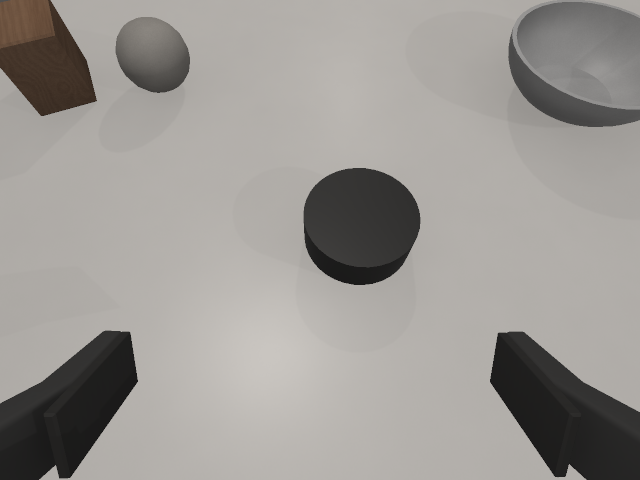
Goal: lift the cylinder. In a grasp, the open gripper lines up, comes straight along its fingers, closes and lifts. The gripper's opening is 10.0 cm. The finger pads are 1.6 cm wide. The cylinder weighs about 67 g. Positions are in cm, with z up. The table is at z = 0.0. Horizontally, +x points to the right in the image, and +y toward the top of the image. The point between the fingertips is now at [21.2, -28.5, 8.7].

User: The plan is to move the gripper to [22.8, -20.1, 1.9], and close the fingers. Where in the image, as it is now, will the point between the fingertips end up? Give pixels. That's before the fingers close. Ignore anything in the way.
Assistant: [346, 224]

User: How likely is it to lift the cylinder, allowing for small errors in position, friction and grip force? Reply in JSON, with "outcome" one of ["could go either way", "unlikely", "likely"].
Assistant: {"outcome": "likely"}
